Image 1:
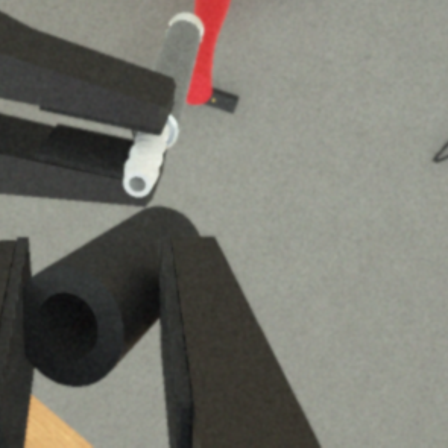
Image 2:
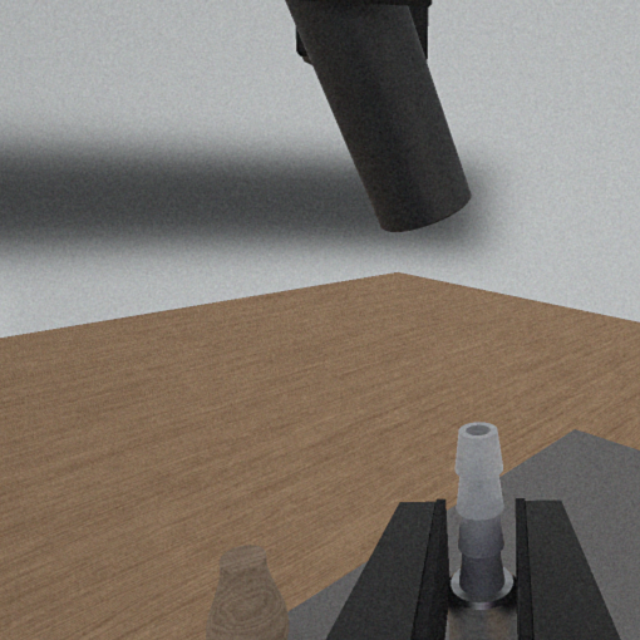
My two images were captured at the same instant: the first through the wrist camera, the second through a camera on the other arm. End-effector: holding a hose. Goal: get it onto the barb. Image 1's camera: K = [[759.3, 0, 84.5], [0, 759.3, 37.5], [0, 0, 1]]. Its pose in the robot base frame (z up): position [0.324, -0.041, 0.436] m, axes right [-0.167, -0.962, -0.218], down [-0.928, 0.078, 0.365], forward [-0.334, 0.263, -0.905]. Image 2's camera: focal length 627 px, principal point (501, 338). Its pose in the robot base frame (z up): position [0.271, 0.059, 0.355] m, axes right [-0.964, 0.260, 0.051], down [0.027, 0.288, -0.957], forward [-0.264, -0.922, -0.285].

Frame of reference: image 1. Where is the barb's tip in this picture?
(137, 184)
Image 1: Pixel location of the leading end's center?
(162, 248)
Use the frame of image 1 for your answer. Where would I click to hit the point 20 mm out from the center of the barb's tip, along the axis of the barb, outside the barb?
(117, 247)
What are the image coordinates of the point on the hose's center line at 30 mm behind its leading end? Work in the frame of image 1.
(78, 317)
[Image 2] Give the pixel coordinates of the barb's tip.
(478, 430)
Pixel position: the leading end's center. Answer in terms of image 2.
(426, 211)
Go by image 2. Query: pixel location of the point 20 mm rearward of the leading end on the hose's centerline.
(363, 45)
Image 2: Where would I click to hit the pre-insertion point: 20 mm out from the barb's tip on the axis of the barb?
(474, 276)
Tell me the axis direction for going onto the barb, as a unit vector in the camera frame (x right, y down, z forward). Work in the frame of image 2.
[0.01, 0.96, 0.29]
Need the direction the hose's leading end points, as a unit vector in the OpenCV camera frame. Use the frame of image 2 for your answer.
[0.29, 0.83, 0.48]
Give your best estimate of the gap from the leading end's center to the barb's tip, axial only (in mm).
26.9 mm
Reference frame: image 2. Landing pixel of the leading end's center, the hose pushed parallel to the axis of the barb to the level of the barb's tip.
(436, 409)
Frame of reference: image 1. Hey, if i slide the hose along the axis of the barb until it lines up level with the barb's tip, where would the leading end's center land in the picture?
(180, 161)
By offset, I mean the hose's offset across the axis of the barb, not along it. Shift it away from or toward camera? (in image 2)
Toward
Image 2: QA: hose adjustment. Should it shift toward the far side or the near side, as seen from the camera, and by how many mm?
Near side, 7.4 mm
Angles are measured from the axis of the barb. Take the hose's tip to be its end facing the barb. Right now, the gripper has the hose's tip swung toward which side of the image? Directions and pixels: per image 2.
Right
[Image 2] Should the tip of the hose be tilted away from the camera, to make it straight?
No
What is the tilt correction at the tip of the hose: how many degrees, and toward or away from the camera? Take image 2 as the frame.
12° toward the camera
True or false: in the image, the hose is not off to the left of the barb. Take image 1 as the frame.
True
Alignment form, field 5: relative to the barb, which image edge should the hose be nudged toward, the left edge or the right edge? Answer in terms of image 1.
Left edge
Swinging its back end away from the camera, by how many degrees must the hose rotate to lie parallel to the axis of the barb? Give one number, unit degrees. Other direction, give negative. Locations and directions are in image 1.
16
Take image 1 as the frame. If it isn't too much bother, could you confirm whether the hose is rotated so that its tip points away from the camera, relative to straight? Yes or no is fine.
Yes
